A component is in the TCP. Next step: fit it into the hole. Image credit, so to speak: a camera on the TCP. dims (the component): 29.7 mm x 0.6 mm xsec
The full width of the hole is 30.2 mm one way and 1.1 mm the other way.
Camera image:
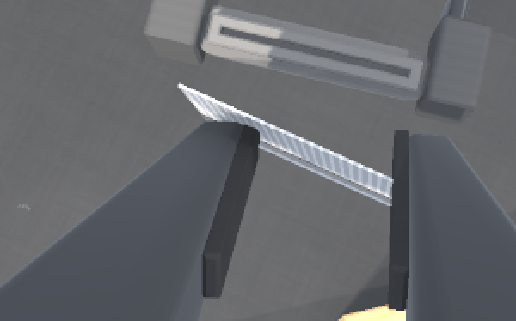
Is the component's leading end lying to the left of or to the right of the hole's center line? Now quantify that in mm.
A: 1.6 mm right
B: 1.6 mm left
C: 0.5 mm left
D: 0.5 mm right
B
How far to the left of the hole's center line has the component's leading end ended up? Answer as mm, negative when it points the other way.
+1.6
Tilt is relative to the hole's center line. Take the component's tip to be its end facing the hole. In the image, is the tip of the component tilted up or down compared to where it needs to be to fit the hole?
down
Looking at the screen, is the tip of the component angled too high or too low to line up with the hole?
Too low
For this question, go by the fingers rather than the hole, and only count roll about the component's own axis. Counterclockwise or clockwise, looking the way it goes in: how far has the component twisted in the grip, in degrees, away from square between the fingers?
clockwise, 20 degrees
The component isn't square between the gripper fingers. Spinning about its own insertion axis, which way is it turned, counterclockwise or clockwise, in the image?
clockwise
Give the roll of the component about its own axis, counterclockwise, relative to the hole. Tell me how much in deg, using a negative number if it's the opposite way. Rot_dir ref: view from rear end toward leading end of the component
-11
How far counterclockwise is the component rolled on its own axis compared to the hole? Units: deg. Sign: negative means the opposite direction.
-11
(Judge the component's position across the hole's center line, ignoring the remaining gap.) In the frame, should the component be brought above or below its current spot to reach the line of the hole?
Above
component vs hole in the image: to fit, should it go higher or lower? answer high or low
high
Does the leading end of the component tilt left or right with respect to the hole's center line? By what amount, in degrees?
right, 2°
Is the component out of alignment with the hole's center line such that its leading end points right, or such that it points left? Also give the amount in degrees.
right, 2°
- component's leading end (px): (302, 164)
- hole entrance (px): (314, 51)
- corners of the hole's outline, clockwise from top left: (222, 26), (408, 69), (406, 76), (220, 33)
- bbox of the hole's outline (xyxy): [220, 26, 408, 76]
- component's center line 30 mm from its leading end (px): (289, 134)
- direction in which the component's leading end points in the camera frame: [0.00, 0.19, 0.98]
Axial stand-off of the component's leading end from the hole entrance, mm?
Unclear from nearly end-on: probably 2 to 21 mm. A side view would settle it.
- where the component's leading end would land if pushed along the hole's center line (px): (304, 160)
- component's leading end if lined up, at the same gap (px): (313, 48)
